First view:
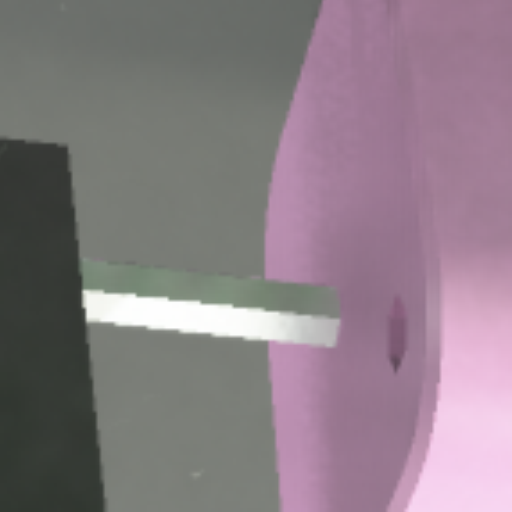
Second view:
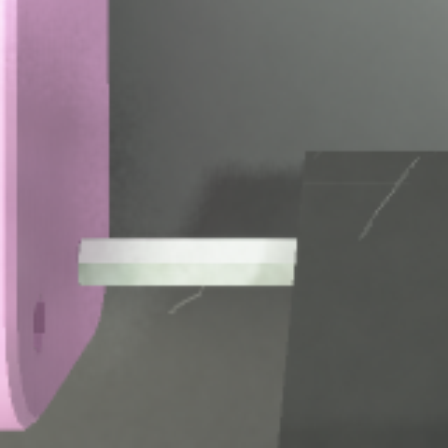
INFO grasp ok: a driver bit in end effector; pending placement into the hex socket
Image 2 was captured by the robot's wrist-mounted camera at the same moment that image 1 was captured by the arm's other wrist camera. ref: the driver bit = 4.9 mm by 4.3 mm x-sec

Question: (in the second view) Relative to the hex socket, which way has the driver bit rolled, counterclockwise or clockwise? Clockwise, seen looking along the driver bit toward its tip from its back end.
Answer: Counterclockwise

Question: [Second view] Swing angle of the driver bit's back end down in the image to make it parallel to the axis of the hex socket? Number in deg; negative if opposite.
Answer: -1

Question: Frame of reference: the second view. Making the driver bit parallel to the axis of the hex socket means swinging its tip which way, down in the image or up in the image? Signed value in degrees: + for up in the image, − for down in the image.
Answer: -1

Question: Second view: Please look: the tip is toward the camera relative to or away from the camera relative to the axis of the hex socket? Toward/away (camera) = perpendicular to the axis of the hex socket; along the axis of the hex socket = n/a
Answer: Away

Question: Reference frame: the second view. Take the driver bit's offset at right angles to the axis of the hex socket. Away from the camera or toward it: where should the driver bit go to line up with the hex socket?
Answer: Toward it
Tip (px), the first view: (336, 316)
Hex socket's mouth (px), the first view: (396, 333)
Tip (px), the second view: (79, 261)
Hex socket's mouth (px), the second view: (39, 324)
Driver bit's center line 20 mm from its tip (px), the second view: (287, 261)
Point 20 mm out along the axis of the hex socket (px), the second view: (253, 319)
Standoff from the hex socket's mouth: 3.0 mm
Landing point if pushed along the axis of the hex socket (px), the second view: (48, 262)
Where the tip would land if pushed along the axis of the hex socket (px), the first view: (375, 321)
